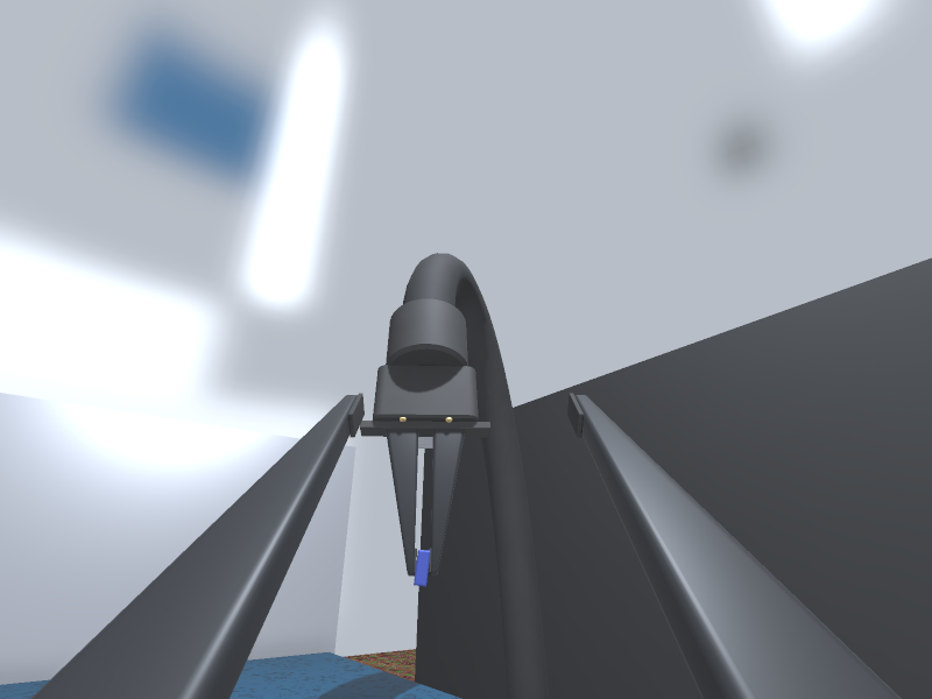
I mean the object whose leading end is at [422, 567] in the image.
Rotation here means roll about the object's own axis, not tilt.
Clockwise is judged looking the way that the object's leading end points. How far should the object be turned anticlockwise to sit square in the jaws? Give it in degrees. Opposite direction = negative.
-6
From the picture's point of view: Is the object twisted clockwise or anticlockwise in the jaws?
clockwise
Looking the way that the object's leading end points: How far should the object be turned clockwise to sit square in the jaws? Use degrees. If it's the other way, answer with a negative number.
6
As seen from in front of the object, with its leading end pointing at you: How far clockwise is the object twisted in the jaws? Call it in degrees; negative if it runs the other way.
6
